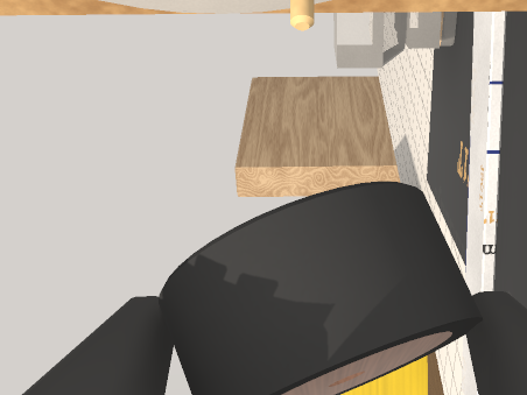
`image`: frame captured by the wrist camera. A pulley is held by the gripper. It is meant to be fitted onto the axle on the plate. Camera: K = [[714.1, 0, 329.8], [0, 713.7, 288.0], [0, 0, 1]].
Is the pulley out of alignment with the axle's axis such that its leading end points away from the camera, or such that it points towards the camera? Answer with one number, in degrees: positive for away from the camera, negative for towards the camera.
1.2

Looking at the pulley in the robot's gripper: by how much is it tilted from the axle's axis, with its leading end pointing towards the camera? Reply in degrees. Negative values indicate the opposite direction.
-1.2

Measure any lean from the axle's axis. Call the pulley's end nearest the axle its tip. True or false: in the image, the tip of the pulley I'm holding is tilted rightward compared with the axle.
False

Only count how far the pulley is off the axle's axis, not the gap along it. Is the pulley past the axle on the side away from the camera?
No

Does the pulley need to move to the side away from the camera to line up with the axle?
Yes

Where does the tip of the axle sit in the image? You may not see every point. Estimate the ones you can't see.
(302, 26)

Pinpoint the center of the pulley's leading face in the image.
(293, 251)

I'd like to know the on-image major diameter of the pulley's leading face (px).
285 px

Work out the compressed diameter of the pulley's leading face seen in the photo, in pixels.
83 px

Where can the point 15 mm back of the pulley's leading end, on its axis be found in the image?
(334, 349)

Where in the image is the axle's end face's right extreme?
(309, 26)

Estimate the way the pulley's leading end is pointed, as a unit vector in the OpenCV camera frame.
[-0.38, -0.90, 0.22]

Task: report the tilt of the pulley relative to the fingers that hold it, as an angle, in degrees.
43.3 deg

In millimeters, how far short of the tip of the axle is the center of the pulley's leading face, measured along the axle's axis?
36 mm

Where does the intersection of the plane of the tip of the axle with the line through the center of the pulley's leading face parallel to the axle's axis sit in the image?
(292, 23)

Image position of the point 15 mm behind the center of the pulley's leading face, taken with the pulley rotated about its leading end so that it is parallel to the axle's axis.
(294, 358)

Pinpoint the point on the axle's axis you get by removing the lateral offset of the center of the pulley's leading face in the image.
(304, 253)
